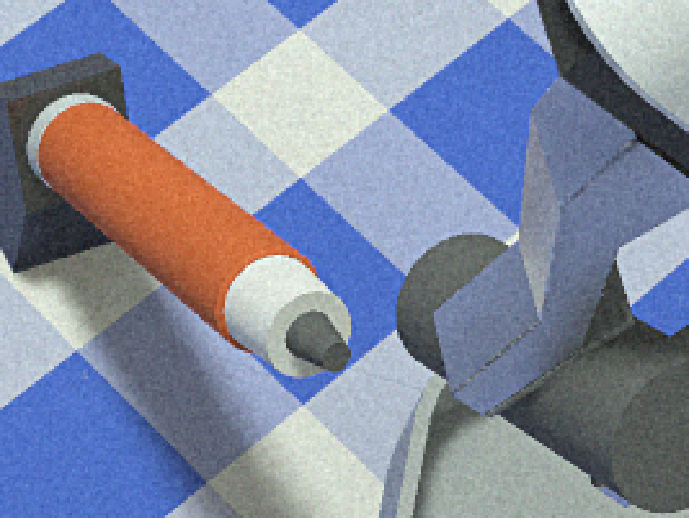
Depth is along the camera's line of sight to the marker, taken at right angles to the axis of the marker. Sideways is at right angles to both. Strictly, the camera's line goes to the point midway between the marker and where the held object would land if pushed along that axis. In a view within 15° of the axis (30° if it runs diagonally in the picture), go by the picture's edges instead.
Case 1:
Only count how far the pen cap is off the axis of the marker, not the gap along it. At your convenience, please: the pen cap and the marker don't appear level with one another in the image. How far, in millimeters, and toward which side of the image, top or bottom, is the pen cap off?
Toward the top, 17 mm

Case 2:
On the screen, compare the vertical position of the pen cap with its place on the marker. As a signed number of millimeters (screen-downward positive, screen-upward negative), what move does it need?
+17 mm

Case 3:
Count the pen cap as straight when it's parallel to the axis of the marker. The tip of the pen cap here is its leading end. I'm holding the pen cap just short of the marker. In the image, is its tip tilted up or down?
Down

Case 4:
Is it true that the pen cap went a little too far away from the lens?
Yes

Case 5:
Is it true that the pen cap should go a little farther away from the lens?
No

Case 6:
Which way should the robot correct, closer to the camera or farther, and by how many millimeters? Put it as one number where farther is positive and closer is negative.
-3 mm
